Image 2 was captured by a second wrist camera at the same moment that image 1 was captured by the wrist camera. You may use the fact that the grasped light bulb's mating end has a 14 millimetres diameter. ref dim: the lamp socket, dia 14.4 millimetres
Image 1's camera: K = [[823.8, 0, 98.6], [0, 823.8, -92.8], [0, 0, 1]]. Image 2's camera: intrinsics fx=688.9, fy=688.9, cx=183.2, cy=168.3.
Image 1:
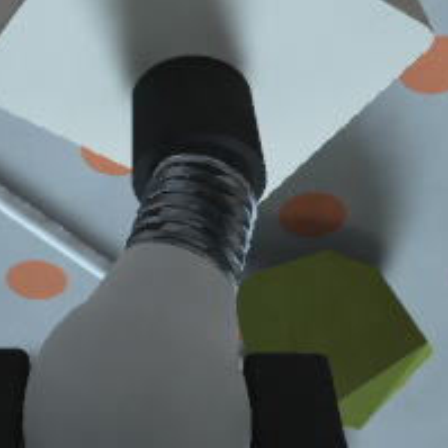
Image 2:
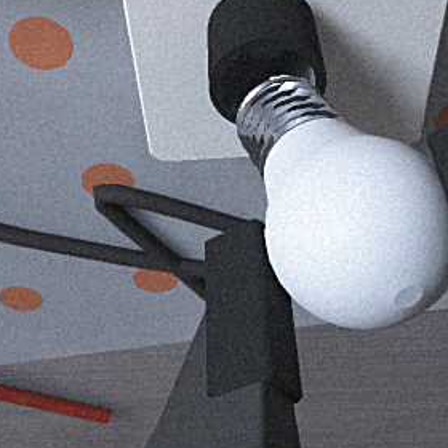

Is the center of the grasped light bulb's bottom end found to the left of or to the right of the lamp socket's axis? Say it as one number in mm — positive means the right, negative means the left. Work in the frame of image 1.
0
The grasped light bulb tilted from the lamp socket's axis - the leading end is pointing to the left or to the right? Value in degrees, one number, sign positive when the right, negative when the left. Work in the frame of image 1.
18
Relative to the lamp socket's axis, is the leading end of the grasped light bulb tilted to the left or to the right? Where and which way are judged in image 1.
Right
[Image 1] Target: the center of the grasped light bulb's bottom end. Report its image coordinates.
[203, 191]
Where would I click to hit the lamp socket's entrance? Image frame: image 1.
[199, 181]
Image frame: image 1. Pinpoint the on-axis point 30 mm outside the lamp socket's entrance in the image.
[222, 416]
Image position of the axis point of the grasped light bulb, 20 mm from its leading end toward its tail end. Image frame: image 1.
[160, 334]
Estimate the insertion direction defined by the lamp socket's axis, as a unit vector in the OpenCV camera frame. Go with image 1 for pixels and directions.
[0.03, -0.50, 0.86]
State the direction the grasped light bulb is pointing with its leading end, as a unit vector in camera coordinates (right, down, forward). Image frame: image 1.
[0.34, -0.49, 0.81]
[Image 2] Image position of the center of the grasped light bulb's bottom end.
[278, 114]
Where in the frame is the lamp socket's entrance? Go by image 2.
[267, 86]
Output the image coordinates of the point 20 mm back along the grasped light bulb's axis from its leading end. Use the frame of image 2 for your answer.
[331, 189]
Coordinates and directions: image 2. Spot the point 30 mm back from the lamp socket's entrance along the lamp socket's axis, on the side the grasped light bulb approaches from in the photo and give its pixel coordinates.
[286, 242]
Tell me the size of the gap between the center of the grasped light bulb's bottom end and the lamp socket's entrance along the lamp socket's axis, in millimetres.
4
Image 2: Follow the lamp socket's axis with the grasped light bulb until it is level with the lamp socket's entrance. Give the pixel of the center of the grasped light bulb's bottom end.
[276, 98]
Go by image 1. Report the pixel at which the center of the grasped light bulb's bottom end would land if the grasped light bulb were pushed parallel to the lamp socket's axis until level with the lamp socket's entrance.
[201, 167]
